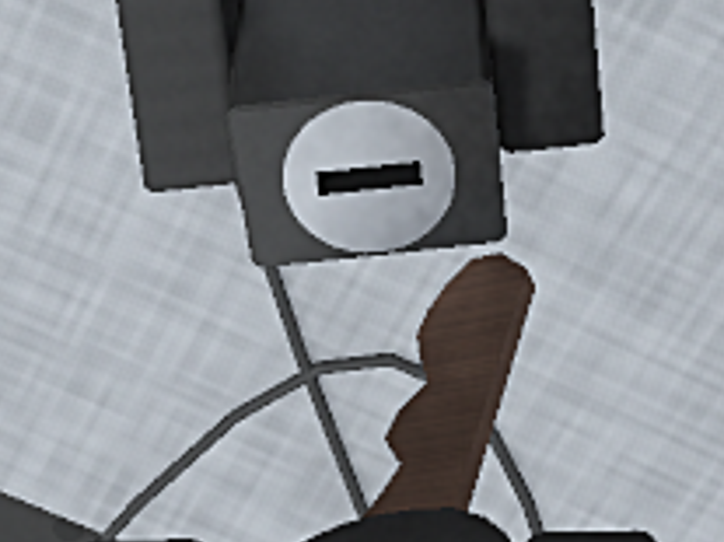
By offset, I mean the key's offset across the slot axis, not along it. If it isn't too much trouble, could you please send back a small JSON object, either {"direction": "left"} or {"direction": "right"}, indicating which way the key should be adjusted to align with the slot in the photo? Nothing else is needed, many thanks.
{"direction": "left"}

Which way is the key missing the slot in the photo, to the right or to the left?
It's missing it to the right.

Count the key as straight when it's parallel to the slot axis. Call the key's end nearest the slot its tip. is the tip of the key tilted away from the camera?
no

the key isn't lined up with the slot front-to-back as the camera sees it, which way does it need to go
forward, toward the camera

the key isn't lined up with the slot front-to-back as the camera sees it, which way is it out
back, away from the camera

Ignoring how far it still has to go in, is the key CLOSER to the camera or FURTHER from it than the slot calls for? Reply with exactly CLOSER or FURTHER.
FURTHER

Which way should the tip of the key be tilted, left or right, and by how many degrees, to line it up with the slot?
Left, 15 degrees

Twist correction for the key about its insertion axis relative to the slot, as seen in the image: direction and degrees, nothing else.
clockwise 17°

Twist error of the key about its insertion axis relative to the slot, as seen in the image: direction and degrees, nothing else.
counterclockwise 17°
